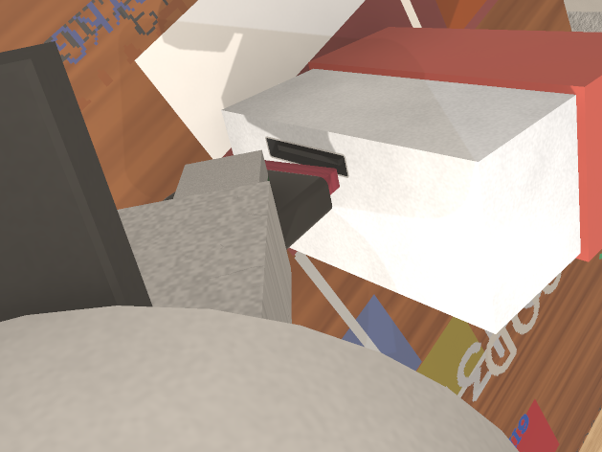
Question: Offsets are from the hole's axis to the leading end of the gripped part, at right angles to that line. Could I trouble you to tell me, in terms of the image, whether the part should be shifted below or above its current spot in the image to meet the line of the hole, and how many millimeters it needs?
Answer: Above, 1 mm
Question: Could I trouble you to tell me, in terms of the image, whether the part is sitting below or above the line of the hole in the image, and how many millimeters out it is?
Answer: Below, 1 mm
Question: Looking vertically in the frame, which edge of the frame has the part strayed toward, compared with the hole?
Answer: The bottom edge
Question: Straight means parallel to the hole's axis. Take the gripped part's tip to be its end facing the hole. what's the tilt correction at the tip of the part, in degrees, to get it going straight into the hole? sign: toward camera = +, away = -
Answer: +11°
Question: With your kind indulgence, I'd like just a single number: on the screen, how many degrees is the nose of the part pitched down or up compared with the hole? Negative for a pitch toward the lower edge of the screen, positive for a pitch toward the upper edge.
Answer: +6°
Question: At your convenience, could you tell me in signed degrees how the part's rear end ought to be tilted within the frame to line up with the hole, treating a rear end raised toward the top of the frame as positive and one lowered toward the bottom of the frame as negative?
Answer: +6°
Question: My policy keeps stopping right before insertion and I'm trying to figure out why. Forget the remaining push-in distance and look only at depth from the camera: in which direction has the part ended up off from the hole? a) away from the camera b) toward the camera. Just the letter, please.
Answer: a
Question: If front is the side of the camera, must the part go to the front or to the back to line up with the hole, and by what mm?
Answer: To the front, 1 mm.
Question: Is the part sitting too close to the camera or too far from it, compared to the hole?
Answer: Too far
